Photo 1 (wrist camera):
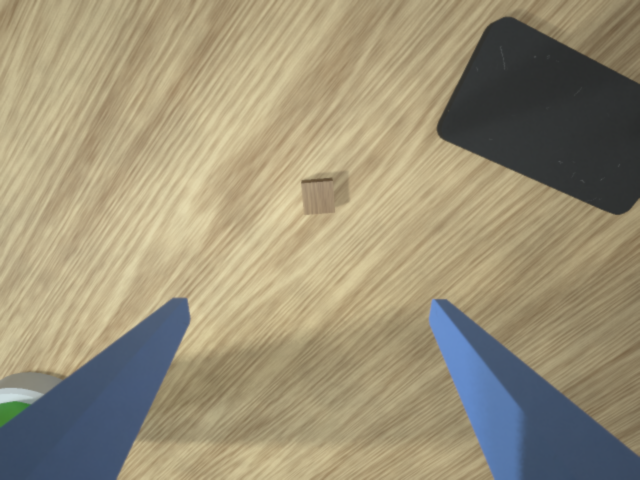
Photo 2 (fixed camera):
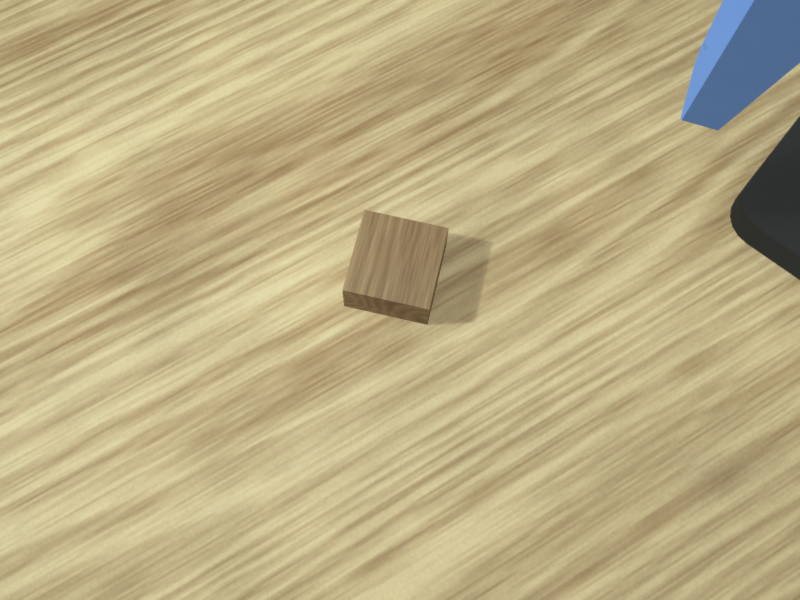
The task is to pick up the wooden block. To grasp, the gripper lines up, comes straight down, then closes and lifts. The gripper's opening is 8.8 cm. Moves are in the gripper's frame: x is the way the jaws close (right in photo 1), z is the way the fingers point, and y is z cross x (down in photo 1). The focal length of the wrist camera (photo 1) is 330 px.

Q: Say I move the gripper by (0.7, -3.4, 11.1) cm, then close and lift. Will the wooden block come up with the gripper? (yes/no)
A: no

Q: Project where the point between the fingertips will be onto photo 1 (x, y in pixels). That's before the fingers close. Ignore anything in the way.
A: (323, 163)

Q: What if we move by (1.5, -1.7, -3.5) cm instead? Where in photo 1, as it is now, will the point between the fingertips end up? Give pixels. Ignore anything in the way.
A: (367, 334)

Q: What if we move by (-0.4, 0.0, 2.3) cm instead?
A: (301, 277)
